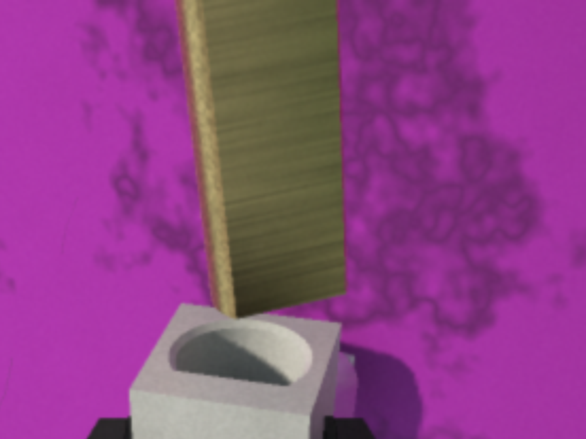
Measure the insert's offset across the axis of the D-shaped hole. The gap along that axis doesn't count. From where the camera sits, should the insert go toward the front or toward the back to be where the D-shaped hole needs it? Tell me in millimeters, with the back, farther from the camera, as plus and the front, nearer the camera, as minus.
+1.6 mm

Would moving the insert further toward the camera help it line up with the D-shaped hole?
No

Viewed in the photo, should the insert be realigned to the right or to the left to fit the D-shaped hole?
Left

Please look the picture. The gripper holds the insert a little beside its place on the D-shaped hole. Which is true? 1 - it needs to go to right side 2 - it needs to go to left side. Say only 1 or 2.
2

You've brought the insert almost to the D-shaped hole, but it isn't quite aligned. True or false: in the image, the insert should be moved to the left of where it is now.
True

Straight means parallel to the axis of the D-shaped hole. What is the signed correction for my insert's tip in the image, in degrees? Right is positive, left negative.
-6°

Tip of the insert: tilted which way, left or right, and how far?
6° to the right

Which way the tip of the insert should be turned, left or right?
It should be turned to the left.

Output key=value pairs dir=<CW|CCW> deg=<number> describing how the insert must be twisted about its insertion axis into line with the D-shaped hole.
dir=CW deg=31
